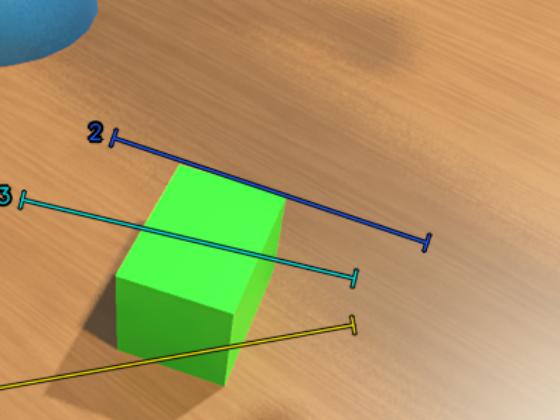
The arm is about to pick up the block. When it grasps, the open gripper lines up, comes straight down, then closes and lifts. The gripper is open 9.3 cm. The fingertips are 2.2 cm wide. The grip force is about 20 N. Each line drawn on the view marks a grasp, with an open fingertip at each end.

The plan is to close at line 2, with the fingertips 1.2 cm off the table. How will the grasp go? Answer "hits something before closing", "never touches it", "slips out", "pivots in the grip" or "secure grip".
never touches it
